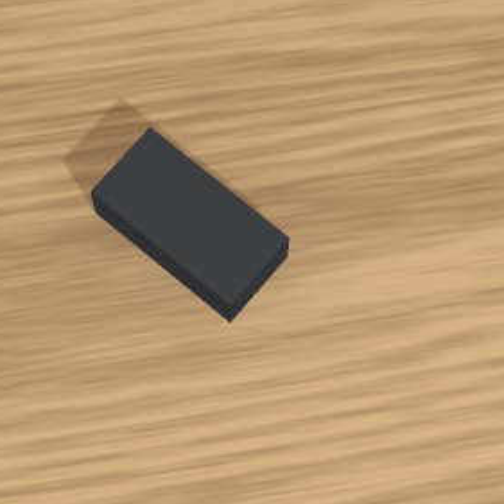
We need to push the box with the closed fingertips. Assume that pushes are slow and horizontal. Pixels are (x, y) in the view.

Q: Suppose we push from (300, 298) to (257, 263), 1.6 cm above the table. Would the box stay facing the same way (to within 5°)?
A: Yes.
